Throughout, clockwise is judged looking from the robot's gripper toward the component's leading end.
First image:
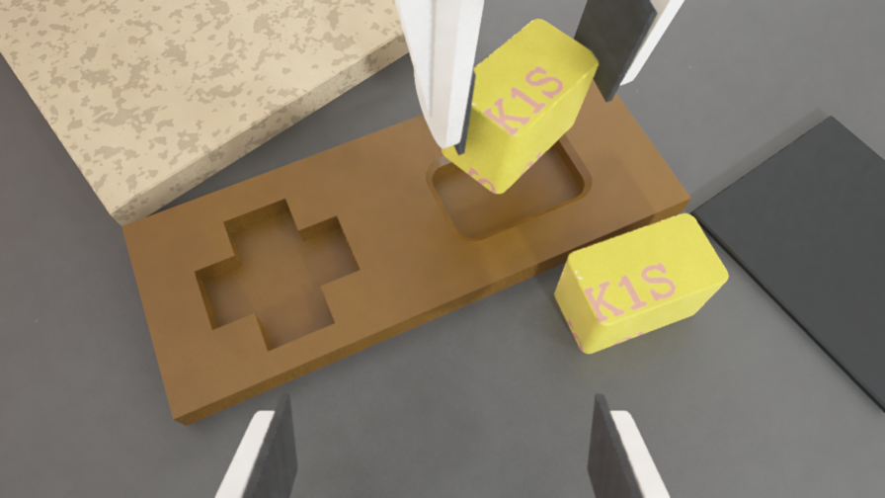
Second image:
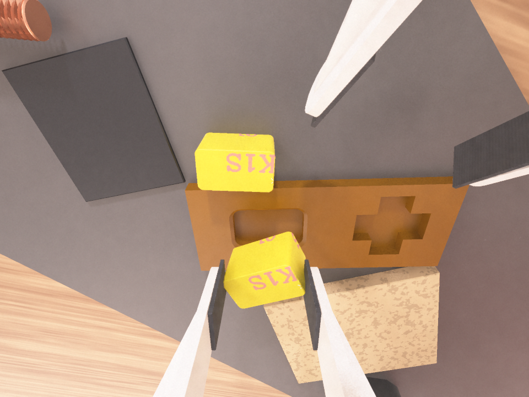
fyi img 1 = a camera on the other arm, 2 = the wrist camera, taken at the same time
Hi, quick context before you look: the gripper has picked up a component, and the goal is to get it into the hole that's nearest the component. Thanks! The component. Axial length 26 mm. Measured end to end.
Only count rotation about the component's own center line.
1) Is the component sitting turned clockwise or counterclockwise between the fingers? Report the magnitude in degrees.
Counterclockwise, 27°

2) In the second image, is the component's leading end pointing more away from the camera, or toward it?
Away
